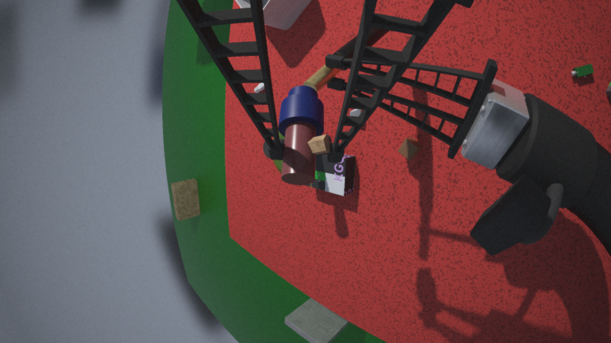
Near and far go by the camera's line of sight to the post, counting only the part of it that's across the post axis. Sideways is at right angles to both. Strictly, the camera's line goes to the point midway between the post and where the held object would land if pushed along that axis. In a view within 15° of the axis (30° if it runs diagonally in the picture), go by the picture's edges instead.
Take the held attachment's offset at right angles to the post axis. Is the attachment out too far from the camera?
No

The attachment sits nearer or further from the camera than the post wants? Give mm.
Nearer, 3 mm.

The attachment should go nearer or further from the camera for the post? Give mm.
Further, 3 mm.

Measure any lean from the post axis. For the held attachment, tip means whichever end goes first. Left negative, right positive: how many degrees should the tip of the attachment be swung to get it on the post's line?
30.6°
